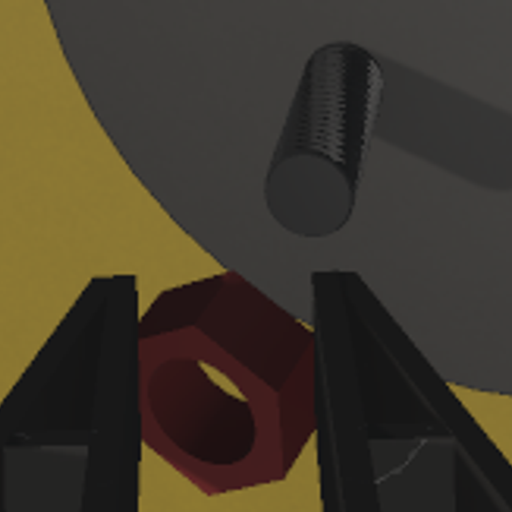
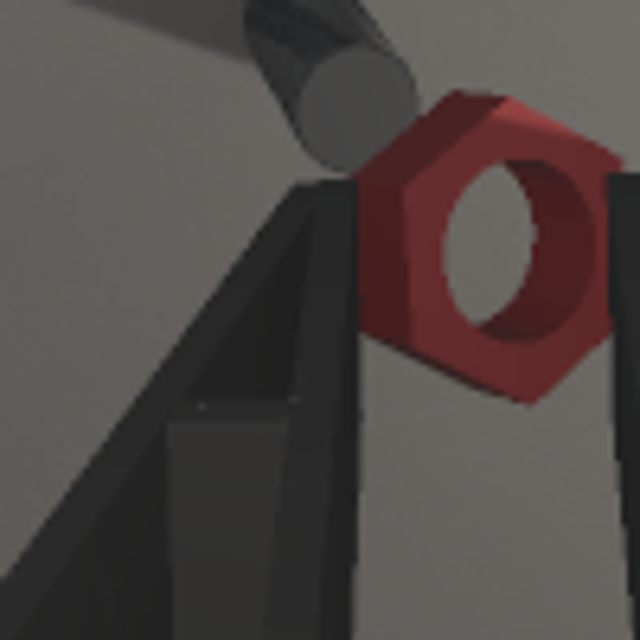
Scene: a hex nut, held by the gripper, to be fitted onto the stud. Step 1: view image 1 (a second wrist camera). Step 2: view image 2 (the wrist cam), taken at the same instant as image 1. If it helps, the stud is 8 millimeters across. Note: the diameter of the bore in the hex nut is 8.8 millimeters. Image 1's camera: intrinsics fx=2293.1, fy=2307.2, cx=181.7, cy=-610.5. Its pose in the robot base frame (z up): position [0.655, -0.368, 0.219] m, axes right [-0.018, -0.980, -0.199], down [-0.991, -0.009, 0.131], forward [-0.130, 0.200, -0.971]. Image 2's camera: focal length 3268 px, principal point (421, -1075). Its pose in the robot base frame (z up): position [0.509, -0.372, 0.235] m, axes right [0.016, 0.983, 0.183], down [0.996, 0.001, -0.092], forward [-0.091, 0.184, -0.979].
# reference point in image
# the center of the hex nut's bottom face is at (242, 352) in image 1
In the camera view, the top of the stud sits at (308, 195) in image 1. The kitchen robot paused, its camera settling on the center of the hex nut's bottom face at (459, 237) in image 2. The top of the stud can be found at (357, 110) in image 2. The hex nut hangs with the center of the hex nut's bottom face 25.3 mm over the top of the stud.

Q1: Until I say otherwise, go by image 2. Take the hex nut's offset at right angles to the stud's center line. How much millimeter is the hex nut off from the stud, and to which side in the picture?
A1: 1.3 mm to the right
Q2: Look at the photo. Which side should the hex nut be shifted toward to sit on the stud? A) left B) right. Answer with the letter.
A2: A
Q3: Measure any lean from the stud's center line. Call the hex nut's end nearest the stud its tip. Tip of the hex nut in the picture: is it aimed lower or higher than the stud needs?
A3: lower
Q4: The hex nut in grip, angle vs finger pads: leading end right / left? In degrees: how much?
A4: left, 28°
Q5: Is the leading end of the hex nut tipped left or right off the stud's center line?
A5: left
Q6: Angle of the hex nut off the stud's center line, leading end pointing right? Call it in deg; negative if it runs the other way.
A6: -16
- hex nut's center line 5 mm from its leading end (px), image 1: (212, 395)
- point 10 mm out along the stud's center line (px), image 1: (290, 253)
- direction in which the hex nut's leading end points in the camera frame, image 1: [0.46, -0.28, 0.84]
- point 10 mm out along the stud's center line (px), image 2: (385, 156)
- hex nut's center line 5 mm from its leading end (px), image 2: (504, 246)
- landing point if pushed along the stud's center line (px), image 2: (378, 111)
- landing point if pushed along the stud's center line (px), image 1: (293, 193)
